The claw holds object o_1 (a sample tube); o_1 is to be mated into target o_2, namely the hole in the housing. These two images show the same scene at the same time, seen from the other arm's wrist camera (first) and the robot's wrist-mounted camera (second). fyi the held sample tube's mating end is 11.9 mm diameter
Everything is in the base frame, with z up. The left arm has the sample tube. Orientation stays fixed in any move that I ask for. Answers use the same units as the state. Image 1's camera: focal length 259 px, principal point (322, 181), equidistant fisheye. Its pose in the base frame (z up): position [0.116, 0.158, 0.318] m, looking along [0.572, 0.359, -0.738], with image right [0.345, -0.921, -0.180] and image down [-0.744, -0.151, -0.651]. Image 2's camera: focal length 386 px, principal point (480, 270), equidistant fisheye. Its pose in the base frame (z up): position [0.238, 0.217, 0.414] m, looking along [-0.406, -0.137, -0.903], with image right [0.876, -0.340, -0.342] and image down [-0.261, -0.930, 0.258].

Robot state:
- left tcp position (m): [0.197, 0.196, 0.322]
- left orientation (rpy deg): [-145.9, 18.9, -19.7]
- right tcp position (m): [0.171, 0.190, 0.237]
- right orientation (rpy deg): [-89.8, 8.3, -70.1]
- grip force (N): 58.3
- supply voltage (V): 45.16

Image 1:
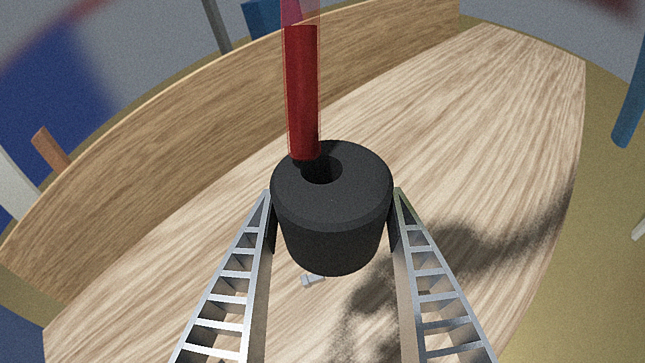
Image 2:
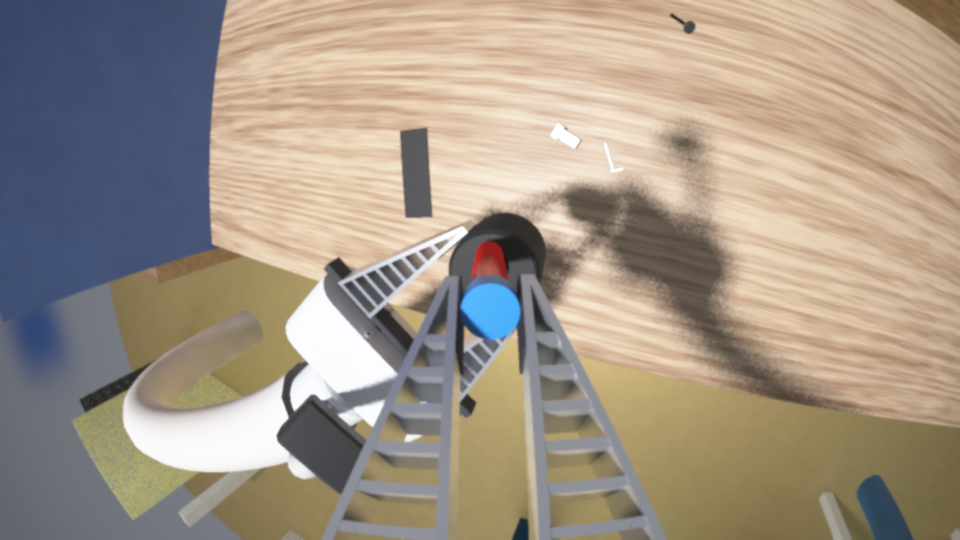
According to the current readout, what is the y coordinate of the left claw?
0.196 m
